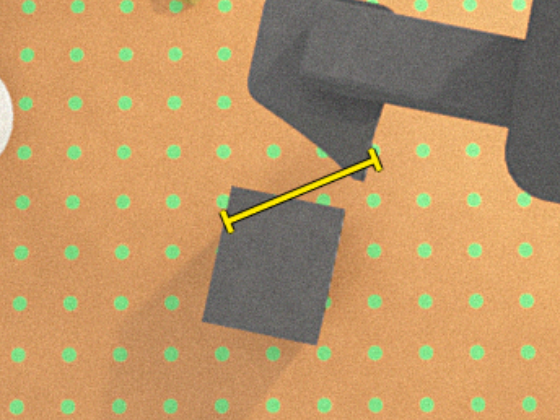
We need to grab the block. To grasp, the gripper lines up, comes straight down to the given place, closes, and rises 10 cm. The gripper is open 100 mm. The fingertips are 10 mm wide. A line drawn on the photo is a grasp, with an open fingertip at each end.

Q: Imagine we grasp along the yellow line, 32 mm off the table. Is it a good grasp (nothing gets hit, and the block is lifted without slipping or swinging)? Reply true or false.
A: false
